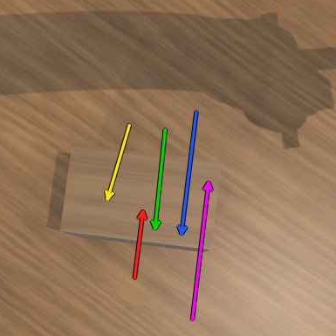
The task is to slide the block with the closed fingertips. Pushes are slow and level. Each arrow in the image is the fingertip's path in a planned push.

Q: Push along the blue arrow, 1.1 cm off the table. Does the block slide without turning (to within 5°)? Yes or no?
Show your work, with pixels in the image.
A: The push goes from [196, 112] to [181, 233].
In the image, it goes mostly down.
The center of mass is at [142, 202]. Projected to the push's height, it's at [143, 206].
The push's line passes right of the center of mass.
Pushing down, right of the center of mass, turns it clockwise.
Answer: No
